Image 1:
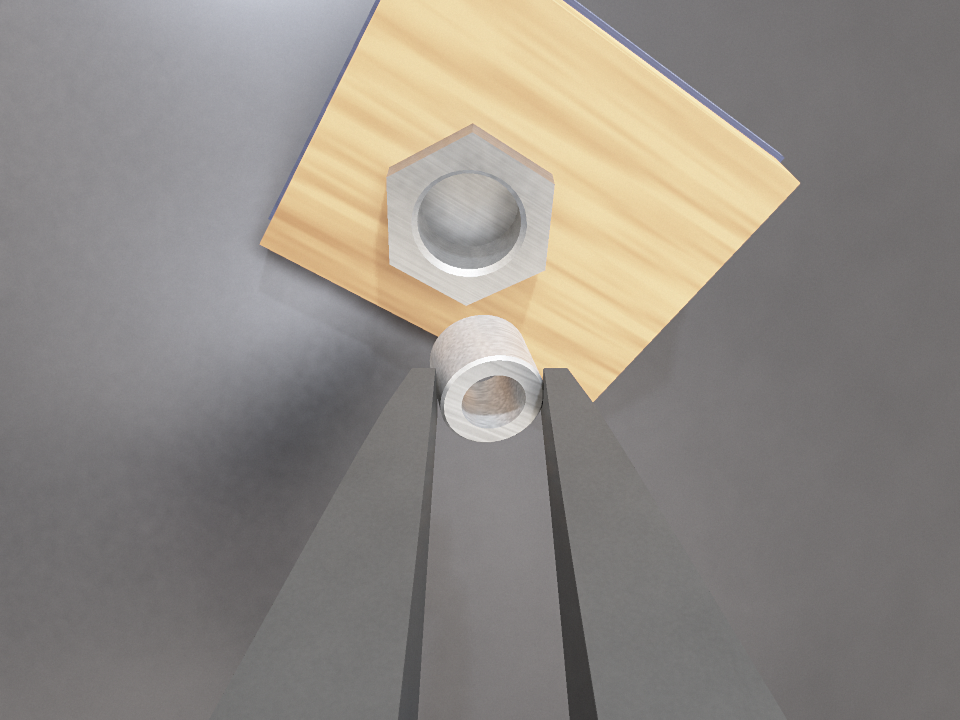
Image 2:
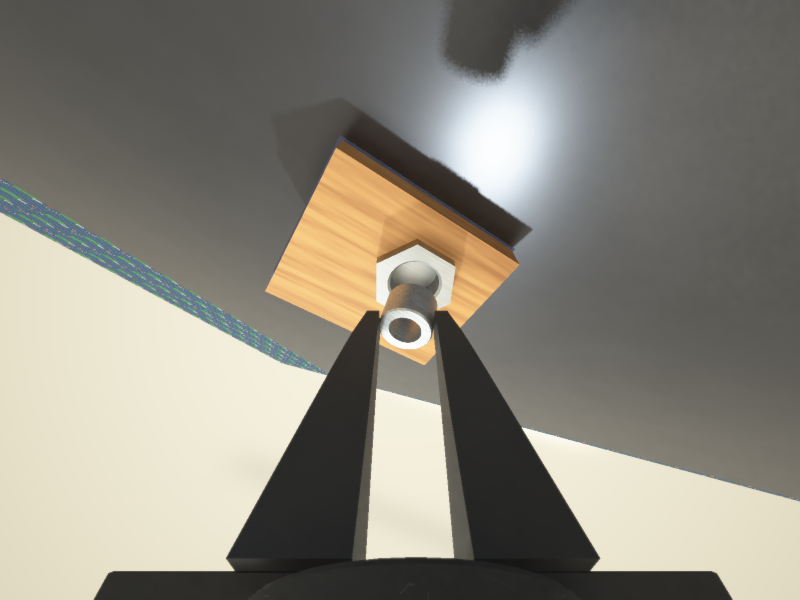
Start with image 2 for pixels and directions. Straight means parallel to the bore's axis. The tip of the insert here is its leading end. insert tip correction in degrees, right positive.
-11.0
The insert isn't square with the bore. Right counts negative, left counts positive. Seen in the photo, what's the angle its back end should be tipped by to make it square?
-11.0°
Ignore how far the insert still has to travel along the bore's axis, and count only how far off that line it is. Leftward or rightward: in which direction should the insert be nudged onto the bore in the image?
Rightward
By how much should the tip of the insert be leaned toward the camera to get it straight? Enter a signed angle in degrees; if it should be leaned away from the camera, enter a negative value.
-2.2°
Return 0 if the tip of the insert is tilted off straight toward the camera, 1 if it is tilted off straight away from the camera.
0
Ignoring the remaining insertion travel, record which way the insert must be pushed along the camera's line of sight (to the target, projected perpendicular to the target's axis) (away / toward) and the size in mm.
Away, 16.4 mm
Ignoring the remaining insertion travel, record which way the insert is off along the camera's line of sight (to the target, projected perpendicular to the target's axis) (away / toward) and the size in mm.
Toward, 16.4 mm
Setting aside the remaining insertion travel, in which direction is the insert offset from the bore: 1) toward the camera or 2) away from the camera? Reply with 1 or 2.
1
